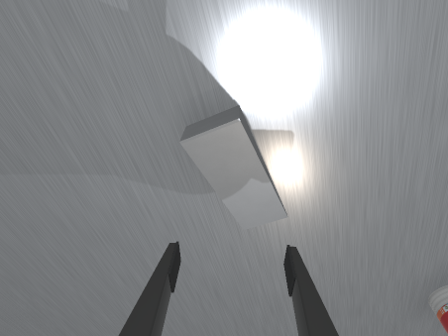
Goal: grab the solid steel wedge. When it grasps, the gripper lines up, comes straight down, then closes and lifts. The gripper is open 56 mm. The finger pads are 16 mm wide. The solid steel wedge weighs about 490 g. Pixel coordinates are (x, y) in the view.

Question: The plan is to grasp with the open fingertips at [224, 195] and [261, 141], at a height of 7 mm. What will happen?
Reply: A finger hits the solid steel wedge on the way in.
